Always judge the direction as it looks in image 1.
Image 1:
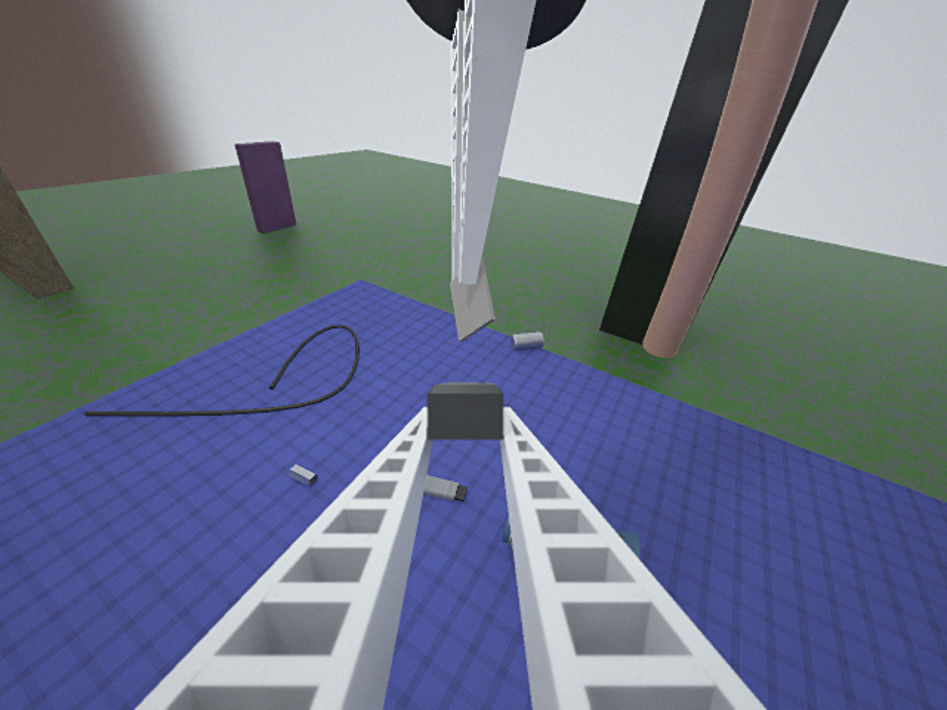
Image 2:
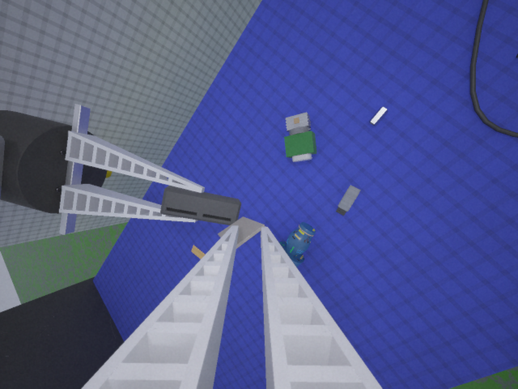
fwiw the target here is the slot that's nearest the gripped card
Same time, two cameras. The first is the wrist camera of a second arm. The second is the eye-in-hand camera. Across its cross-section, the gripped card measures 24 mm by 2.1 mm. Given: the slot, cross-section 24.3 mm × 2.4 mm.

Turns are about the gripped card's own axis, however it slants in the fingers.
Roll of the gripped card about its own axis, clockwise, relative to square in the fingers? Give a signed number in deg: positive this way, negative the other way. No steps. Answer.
+29
